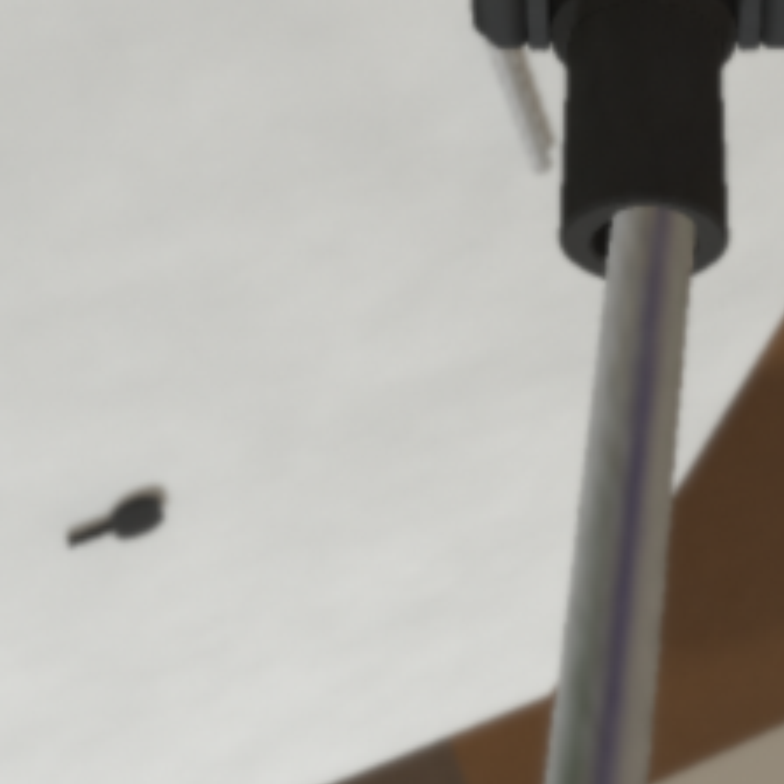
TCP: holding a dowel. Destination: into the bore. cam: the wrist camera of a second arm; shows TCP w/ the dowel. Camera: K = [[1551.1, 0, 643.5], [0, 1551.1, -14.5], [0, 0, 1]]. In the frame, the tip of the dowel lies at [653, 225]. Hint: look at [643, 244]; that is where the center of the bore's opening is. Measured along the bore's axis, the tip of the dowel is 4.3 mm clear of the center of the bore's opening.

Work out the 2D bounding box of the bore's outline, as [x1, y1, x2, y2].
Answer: [592, 217, 695, 271]
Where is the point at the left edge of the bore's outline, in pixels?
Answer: [591, 244]
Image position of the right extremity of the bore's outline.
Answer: [696, 244]
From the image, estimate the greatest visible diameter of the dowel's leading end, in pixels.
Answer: 83 px
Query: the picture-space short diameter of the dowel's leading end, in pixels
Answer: 36 px
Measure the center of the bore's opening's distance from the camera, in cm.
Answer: 12.3 cm
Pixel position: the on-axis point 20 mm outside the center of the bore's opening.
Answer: [643, 494]
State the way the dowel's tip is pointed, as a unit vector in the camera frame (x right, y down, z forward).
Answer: [0.10, -0.82, 0.56]
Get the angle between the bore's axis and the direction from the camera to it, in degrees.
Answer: 59 degrees
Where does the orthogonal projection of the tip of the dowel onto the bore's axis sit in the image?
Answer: [643, 293]
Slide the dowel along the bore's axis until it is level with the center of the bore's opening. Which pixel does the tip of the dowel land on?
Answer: [653, 175]
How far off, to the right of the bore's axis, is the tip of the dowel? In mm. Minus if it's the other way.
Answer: 0.7
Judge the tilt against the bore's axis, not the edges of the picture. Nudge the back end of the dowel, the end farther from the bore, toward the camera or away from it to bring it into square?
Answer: Toward the camera
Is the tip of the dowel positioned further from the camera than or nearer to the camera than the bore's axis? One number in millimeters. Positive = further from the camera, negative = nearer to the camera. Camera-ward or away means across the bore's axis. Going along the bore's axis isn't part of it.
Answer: -9.8
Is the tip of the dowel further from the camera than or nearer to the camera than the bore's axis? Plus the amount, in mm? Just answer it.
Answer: Nearer, 9.8 mm
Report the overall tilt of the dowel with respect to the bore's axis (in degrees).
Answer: 8 degrees
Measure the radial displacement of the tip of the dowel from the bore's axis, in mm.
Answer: 9.8 mm
